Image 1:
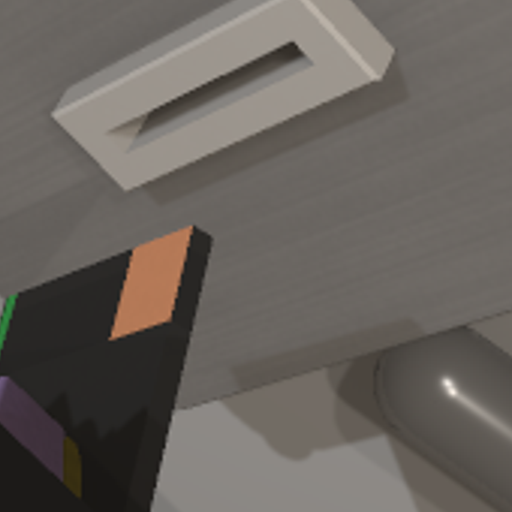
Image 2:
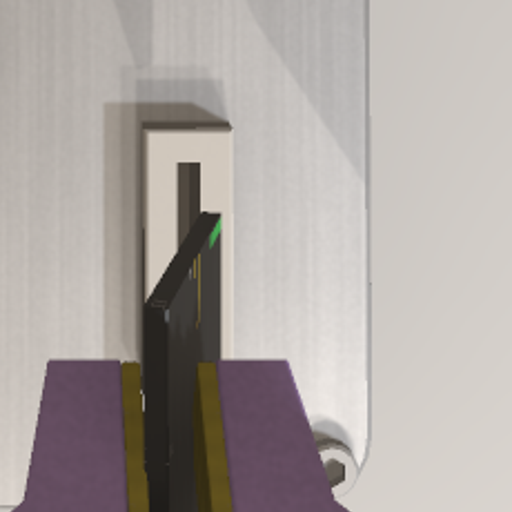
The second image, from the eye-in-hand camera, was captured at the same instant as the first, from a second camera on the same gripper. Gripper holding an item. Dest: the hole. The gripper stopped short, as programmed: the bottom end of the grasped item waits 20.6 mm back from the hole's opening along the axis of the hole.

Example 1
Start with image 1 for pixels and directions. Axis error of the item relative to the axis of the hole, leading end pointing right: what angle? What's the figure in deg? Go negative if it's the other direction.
-13
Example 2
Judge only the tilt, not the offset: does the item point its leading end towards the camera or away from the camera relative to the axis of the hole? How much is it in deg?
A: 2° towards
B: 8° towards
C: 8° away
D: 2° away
B
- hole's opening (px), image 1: (203, 100)
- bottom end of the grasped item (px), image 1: (104, 267)
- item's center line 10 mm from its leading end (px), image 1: (74, 380)
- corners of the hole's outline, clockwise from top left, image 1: (104, 133), (292, 40), (314, 64), (124, 154)
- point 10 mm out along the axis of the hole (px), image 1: (159, 178)
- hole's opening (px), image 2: (189, 266)
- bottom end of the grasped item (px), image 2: (211, 327)
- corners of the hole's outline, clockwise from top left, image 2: (177, 162), (200, 162), (201, 371), (177, 371)
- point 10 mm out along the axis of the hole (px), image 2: (198, 294)
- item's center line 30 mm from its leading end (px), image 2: (160, 445)
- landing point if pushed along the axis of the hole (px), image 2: (190, 265)
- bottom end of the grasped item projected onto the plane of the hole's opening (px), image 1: (201, 99)
